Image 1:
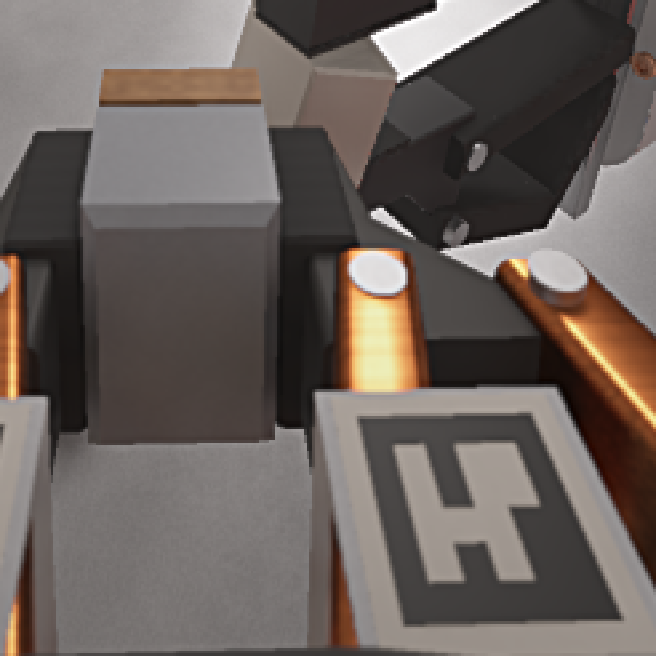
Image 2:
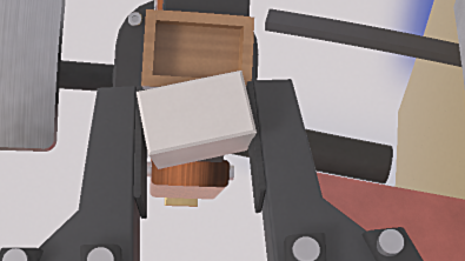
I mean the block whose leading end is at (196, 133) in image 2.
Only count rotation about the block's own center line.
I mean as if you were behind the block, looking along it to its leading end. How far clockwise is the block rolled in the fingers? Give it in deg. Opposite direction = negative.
-9.2
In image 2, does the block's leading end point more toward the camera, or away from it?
Away
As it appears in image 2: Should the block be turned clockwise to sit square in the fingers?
Yes
